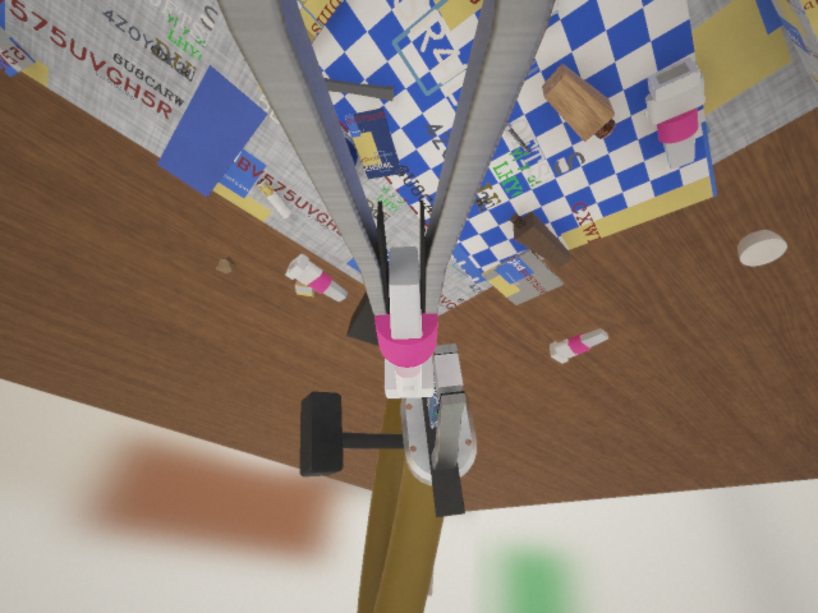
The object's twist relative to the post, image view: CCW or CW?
CW

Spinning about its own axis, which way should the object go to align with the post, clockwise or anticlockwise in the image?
It should go anticlockwise.

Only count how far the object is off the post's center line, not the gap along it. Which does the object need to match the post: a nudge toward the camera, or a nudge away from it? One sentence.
It needs a nudge away from the camera.

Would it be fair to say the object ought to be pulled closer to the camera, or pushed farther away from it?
pushed

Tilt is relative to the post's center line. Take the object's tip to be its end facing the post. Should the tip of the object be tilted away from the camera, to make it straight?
Yes

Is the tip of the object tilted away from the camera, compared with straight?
No

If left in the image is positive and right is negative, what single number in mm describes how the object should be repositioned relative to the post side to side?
-19 mm

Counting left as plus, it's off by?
19 mm

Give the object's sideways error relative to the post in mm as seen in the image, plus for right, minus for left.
-19 mm
